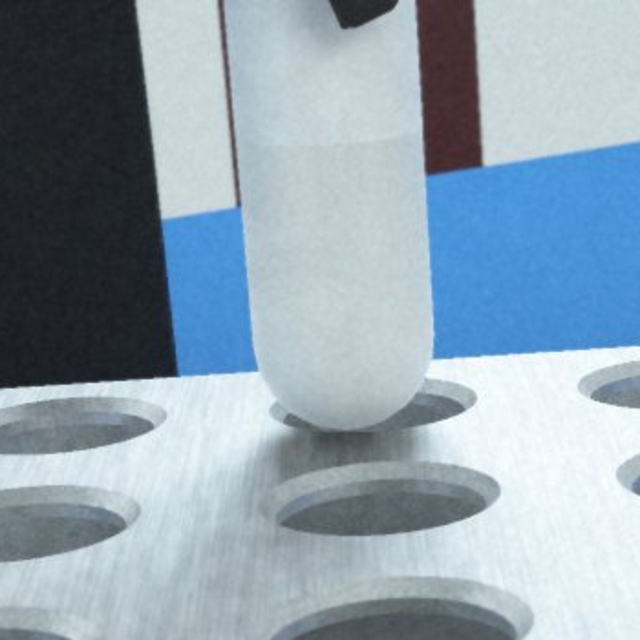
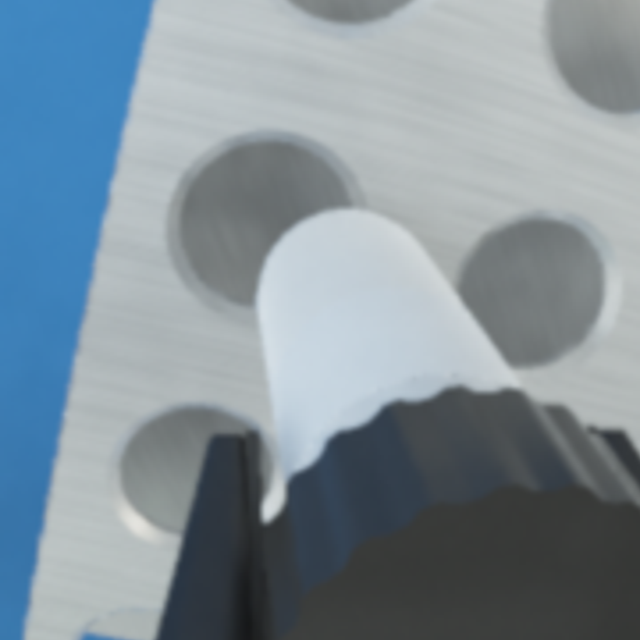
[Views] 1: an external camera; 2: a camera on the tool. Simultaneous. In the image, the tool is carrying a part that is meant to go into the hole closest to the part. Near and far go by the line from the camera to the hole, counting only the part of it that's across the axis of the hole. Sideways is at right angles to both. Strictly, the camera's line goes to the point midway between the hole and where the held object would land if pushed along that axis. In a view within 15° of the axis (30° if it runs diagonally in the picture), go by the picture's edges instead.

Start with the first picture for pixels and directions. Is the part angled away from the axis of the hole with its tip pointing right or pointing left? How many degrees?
0°
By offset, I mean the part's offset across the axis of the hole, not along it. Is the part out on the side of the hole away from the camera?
No
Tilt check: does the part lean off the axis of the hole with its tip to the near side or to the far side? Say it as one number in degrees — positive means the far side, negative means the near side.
0
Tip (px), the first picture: [349, 425]
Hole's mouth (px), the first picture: [373, 403]
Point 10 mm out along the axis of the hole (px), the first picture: [368, 338]
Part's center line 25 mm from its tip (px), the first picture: [337, 254]
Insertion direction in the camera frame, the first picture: [0.05, 0.95, 0.32]
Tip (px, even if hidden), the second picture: [336, 270]
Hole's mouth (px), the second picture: [268, 230]
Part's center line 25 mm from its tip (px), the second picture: [362, 334]
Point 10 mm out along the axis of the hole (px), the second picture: [273, 251]
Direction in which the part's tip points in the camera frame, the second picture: [-0.01, -0.42, 0.91]
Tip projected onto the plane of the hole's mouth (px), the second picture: [335, 270]
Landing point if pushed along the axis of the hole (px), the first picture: [349, 426]
